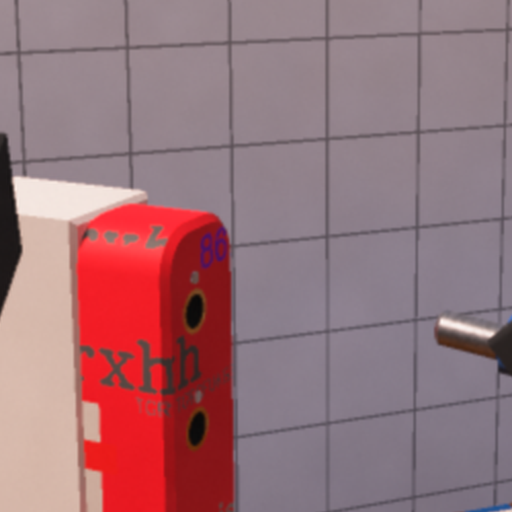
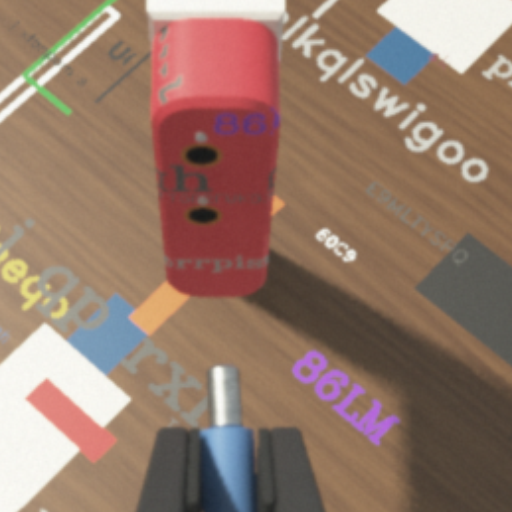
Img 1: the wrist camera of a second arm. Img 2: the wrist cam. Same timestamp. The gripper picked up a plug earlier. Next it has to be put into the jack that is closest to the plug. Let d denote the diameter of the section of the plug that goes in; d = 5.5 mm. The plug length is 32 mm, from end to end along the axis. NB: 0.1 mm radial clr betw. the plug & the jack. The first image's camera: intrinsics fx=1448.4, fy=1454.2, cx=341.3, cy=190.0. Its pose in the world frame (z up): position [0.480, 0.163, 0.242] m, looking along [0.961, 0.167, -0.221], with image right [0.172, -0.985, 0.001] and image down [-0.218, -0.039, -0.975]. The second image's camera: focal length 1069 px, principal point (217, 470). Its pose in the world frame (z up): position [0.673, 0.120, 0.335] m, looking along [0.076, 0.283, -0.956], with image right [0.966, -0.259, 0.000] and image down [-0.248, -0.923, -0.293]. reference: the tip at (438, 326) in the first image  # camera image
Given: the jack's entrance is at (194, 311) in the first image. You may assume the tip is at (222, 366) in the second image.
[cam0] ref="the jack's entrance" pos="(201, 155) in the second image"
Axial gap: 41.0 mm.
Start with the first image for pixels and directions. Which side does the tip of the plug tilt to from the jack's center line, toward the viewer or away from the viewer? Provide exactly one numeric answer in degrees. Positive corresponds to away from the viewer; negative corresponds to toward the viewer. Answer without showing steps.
-5

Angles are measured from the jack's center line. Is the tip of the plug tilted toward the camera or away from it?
toward

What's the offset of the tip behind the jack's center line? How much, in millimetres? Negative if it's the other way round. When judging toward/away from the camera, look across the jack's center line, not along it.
2.7

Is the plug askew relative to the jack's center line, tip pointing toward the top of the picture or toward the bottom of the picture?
up

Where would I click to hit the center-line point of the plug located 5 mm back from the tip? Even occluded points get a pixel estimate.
(468, 334)

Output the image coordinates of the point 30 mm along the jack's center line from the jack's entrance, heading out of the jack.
(362, 336)

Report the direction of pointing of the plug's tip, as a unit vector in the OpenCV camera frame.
[-0.92, -0.21, 0.33]

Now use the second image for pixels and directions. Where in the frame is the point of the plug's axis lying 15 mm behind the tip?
(227, 456)

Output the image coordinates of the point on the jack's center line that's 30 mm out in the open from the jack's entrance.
(200, 310)

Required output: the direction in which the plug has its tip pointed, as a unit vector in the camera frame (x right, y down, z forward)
[-0.05, -0.99, 0.16]

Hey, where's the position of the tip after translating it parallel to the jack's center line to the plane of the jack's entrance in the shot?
(222, 148)

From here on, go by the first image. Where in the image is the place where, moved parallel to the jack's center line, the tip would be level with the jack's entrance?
(205, 292)
